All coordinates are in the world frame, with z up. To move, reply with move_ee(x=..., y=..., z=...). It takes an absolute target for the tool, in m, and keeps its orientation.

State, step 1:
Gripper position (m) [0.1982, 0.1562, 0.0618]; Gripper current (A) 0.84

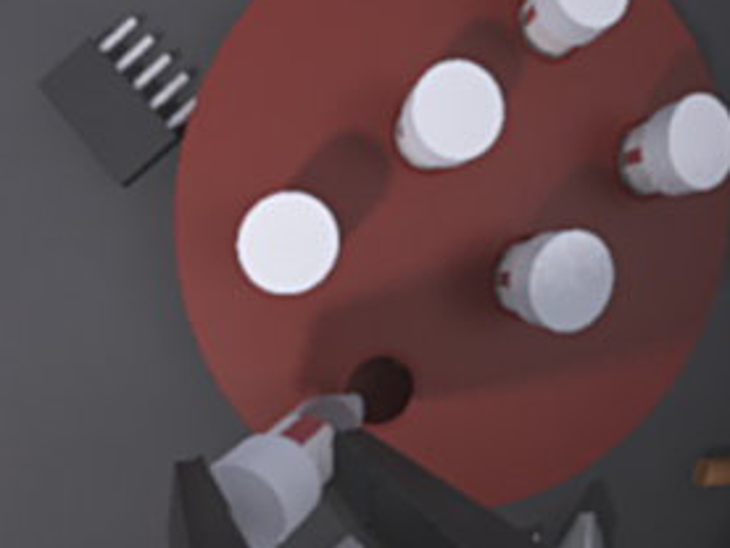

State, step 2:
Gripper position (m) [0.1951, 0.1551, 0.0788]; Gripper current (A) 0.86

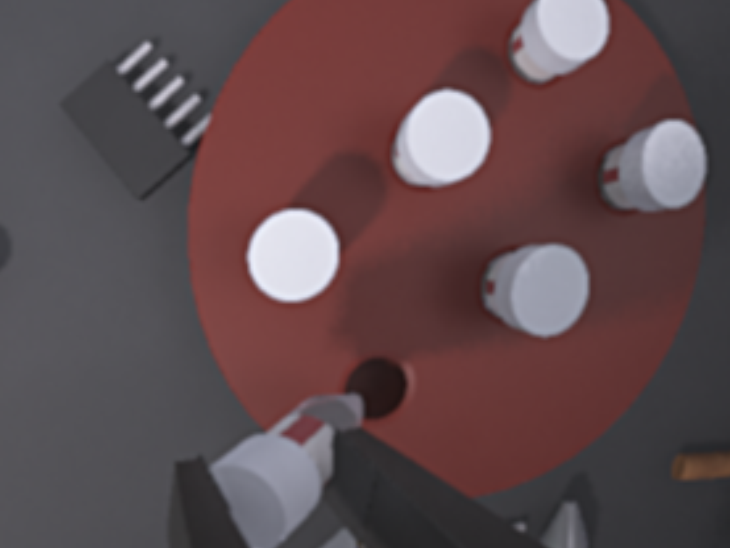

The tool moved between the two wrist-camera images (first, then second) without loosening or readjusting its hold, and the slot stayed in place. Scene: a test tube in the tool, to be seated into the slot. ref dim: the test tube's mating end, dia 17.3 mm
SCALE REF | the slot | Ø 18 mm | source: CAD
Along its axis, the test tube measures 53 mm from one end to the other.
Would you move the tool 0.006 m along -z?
move_ee(x=0.1951, y=0.1551, z=0.0728)
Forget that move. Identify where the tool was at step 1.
[0.1982, 0.1562, 0.0618]
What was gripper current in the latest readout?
0.86 A
